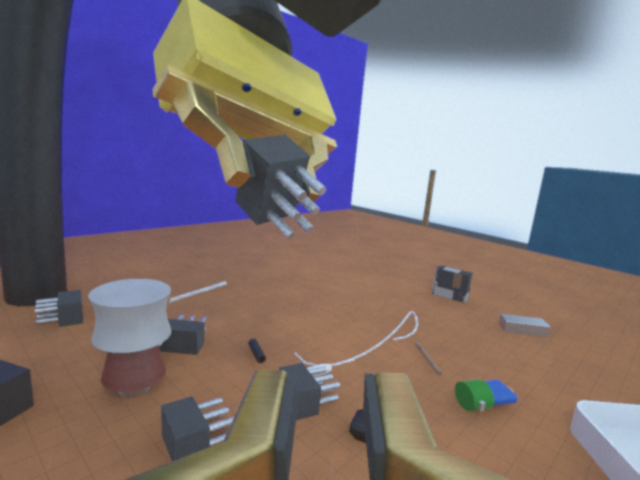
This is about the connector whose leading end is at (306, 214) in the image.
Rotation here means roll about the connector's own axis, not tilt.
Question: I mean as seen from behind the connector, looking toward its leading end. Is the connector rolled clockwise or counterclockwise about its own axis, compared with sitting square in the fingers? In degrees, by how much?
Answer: 22° clockwise
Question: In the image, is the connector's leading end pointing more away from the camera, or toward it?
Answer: Toward
